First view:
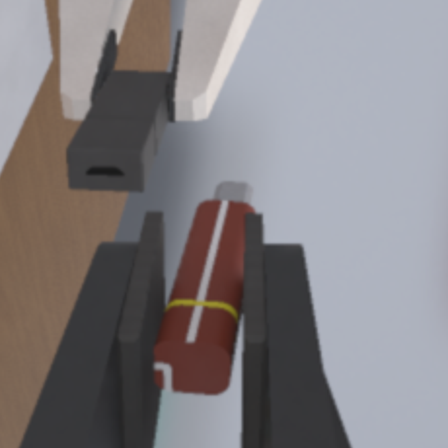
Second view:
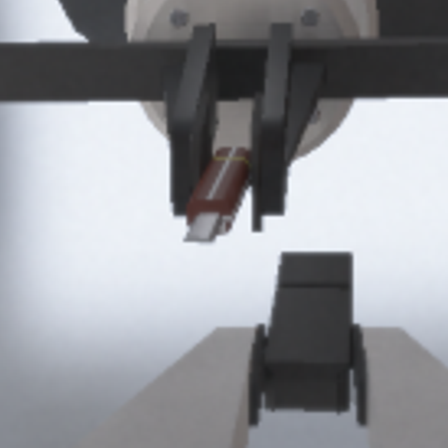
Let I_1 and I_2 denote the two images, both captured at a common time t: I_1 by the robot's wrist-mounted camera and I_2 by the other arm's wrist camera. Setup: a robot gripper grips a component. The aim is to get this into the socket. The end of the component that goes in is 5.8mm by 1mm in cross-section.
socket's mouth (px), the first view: (104, 171)
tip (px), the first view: (235, 184)
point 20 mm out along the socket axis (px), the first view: (75, 236)
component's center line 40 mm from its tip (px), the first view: (191, 367)
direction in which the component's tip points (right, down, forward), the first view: [0.09, -0.38, 0.92]
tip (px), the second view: (197, 240)
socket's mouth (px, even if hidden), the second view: (317, 271)
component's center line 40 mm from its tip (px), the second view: (234, 164)
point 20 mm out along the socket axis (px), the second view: (321, 223)
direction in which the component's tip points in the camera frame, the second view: [-0.10, 0.18, -0.98]
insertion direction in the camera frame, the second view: [-0.05, 0.21, -0.98]
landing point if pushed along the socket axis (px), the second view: (192, 258)
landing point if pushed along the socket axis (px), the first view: (237, 163)
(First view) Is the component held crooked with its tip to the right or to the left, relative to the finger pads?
right
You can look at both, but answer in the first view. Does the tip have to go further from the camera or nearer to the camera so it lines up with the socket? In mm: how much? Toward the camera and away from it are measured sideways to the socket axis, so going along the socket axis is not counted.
further, 8.1 mm
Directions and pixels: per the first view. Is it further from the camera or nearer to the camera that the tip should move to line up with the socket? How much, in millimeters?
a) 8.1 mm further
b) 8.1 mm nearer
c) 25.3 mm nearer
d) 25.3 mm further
a
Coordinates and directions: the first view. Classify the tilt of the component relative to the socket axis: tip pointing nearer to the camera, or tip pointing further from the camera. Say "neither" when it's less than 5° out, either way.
neither
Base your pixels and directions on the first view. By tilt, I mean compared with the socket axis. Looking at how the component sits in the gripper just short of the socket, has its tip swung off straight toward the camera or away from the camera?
Its tip has swung 2° toward the camera.
